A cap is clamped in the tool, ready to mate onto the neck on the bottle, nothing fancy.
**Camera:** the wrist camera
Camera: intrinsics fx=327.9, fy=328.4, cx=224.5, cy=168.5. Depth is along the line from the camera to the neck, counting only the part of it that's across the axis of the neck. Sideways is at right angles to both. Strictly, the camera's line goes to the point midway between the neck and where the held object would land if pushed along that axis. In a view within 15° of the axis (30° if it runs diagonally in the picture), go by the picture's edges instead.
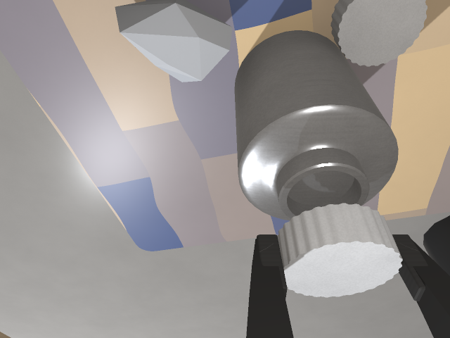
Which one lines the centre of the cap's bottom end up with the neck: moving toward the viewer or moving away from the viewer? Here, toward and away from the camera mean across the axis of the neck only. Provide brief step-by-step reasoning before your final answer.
Leading end at x=330, y=236, neck at x=323, y=197
Gap along the axis ≈ 15.2 mm
Pushed straight on, it lands at x=322, y=209
Its miss has a component of 10.7 px away from the viewer
Scale that way ≈ 1.45 px/mm
Offset = 10.7 / 1.45 = 7.4 mm
Answer: Toward
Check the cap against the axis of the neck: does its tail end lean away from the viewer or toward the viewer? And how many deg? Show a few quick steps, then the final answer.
If it were straight, the cap would be seen about 56° from end-on
It's seen about 59° from end-on
Its tail end leans 59 - 56 = 3° away from the viewer, so its leading end points toward the viewer
Answer: Away, 3 deg
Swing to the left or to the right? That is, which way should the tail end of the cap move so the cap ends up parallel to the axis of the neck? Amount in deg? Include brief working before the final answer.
Leading end at x=330, y=236
10 mm back along its center line: x=335, y=258
If it were straight, that would be at x=336, y=257
The difference has a component of 0.4 px to the left
At about 2.6 px/mm, that's 0.4 / 2.6 = 0.2 mm
Its tail end leans asin(0.2 / 10) = 1° that way, so its leading end points to the right
Answer: Right, 1 deg
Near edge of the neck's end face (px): x=315, y=168
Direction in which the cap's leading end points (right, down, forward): [-0.01, -0.72, 0.70]
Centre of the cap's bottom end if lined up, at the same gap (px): x=331, y=225
